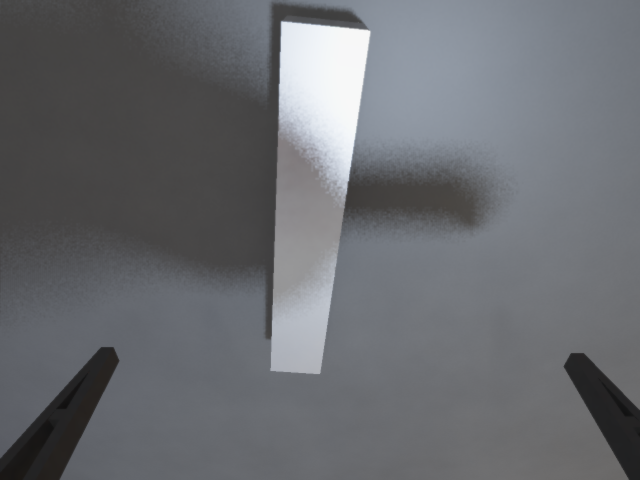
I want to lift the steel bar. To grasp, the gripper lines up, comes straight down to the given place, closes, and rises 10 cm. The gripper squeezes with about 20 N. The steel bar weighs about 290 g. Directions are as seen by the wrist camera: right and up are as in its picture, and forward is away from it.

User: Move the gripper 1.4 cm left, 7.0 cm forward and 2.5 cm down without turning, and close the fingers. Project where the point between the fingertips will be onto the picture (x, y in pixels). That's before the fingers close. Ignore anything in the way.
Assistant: (298, 366)

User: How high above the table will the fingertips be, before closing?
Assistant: 0.8 cm

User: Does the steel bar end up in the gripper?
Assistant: No
